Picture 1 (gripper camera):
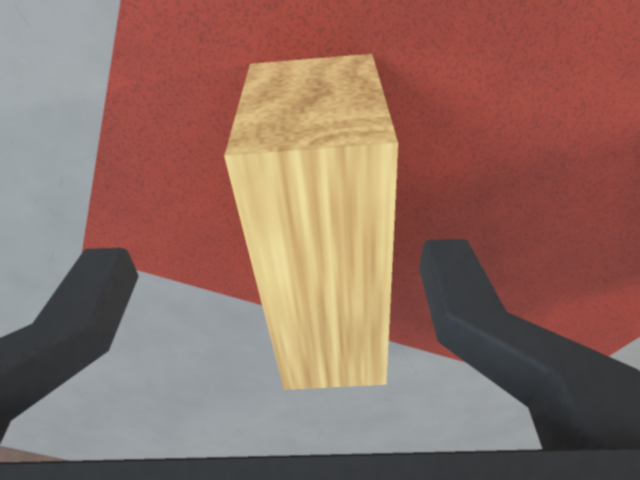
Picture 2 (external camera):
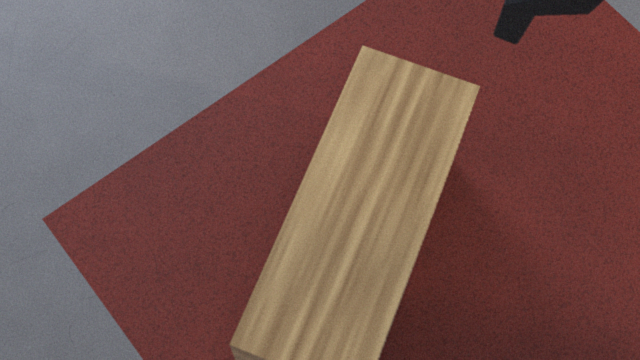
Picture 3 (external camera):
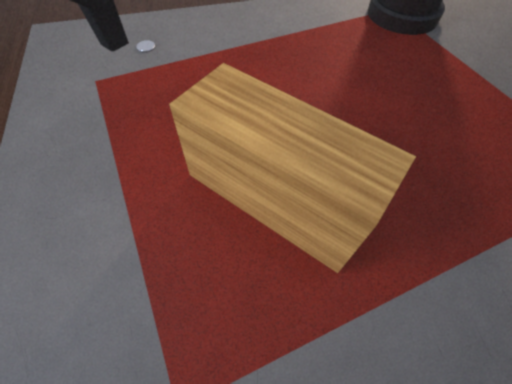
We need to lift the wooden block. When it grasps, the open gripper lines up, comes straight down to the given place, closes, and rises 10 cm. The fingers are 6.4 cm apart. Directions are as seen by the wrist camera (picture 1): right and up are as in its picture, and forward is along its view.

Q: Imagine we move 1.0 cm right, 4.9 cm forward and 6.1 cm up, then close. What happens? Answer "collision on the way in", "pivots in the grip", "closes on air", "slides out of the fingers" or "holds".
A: closes on air

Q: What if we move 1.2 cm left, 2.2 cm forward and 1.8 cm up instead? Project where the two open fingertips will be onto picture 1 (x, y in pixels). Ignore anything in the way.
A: (122, 195) and (357, 189)
